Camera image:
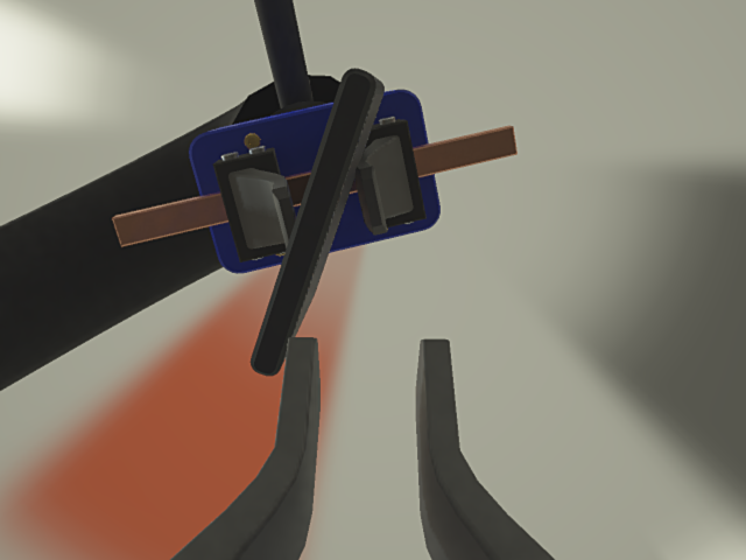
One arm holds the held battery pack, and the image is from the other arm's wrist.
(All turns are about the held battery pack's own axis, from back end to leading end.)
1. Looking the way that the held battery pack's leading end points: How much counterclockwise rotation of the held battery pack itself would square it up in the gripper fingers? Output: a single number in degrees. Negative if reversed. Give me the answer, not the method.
-32
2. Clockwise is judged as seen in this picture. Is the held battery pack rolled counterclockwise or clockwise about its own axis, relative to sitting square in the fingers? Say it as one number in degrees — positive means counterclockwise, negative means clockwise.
-32
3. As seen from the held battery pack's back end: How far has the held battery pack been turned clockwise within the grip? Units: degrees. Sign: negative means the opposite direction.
-32
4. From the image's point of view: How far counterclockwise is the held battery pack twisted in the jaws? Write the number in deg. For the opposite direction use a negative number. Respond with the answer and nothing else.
-32
